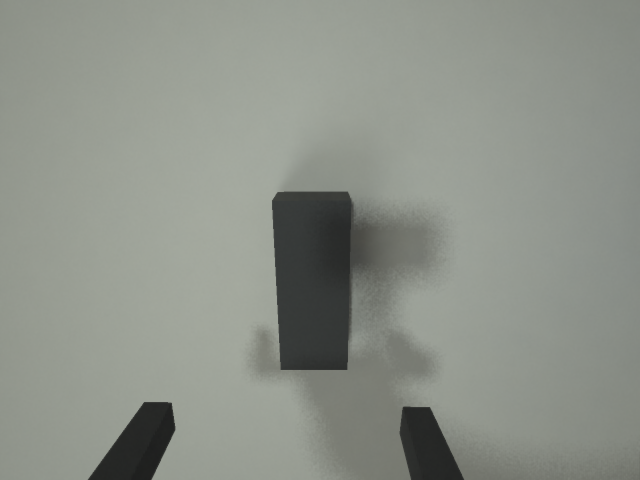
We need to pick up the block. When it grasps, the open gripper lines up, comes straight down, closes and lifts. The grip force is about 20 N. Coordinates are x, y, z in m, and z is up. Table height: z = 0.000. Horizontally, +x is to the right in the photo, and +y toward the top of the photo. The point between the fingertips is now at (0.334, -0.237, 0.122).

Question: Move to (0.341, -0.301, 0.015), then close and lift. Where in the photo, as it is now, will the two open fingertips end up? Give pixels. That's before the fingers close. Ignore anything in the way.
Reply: (256, 365) and (370, 367)

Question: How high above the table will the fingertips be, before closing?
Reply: 0.015 m

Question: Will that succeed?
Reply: No

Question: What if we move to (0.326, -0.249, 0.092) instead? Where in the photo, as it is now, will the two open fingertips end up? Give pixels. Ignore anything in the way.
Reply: (185, 382) and (364, 385)

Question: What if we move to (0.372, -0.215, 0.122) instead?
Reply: (276, 364) and (517, 368)

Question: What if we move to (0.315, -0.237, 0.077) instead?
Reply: (170, 340) and (339, 344)

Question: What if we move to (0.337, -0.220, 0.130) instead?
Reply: (164, 394) and (418, 399)
